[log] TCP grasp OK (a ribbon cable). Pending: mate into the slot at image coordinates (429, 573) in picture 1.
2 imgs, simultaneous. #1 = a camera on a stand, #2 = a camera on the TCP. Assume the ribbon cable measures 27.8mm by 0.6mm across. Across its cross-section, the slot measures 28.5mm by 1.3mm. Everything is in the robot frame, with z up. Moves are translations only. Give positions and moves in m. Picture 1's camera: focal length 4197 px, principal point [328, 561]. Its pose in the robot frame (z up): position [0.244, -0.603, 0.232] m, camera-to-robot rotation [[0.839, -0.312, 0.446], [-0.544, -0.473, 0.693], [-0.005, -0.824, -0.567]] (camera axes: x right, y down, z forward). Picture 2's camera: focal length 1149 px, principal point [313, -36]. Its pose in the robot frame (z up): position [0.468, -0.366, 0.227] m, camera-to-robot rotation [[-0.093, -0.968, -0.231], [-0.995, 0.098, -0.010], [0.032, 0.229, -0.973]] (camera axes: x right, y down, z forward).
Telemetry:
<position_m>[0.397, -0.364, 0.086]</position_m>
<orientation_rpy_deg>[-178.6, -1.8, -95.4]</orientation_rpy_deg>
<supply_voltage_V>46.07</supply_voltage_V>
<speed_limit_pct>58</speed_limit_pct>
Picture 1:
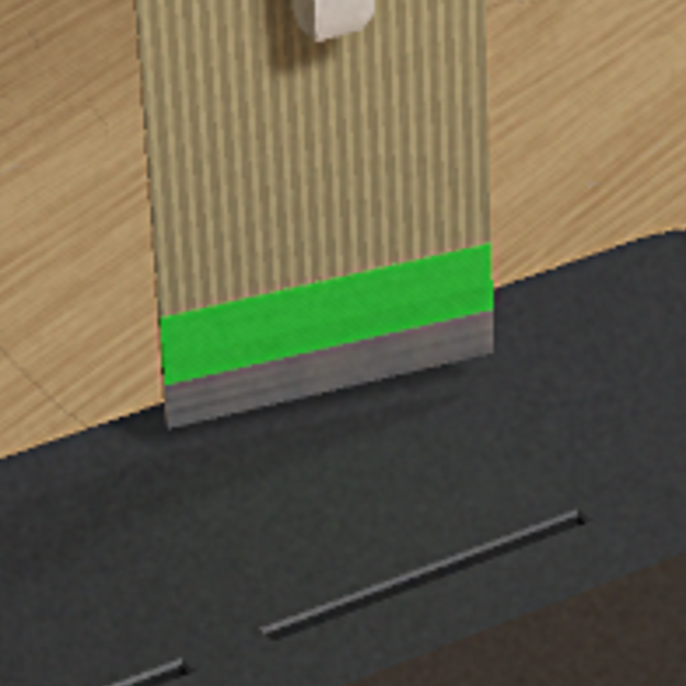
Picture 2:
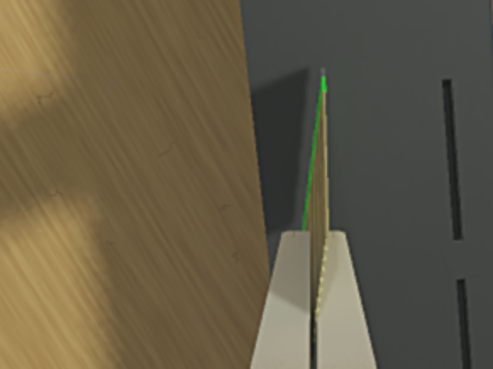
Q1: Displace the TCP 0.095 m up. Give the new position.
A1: [0.397, -0.364, 0.181]
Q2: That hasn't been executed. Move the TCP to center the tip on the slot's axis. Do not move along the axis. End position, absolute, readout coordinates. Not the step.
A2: [0.391, -0.387, 0.086]
